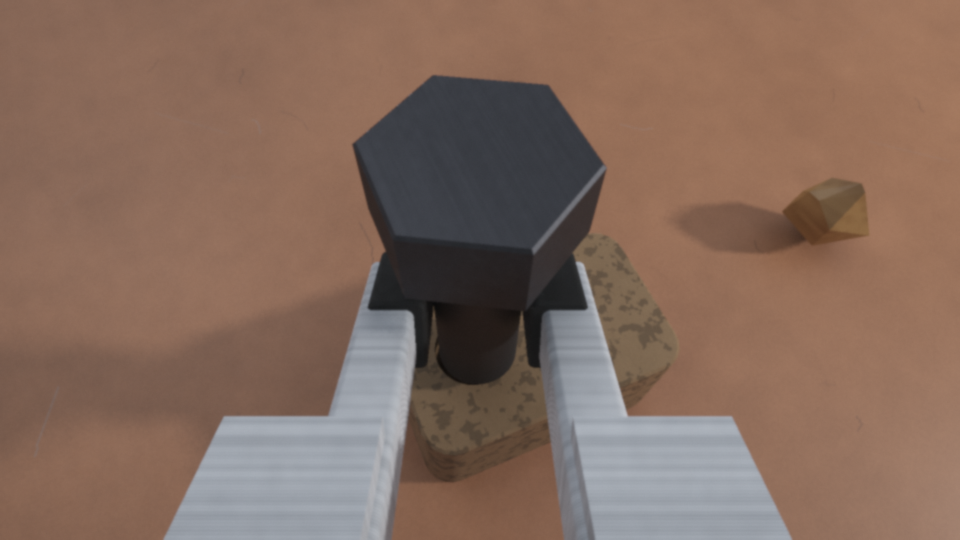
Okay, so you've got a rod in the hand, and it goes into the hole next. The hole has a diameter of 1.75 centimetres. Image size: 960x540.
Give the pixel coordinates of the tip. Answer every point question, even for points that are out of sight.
[477, 351]

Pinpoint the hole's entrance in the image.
[472, 348]

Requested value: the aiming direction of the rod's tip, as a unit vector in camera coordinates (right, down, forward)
[0.00, 0.53, 0.85]

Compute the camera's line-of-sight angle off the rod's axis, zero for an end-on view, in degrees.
24°

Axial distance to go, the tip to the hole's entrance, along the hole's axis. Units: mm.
2.1 mm

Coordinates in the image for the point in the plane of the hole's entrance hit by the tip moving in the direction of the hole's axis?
[477, 355]

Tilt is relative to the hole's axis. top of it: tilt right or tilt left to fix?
right

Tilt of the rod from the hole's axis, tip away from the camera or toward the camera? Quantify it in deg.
toward, 1°

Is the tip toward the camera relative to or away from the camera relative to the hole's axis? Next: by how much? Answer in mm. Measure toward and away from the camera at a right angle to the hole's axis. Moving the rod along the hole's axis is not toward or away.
toward, 1.4 mm

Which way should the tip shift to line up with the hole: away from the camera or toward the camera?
away
